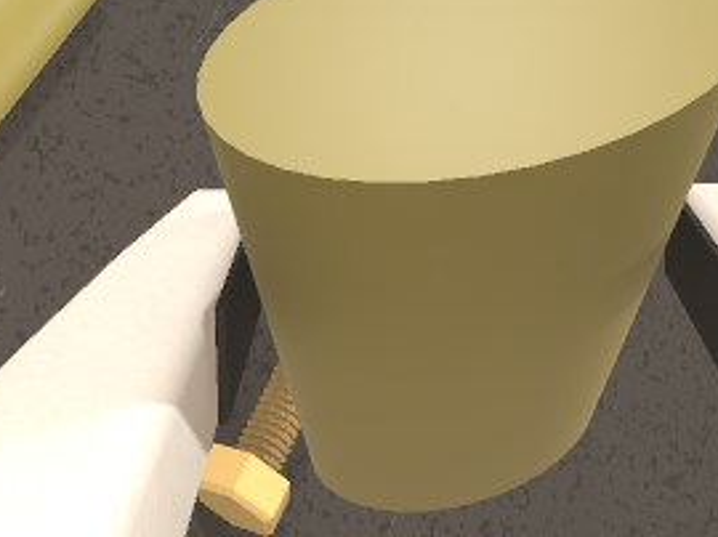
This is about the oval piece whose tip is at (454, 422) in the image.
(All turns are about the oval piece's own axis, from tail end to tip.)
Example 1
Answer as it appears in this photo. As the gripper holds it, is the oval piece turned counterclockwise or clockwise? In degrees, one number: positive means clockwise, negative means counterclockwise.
-13

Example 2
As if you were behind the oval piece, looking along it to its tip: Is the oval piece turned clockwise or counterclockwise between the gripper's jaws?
Counterclockwise
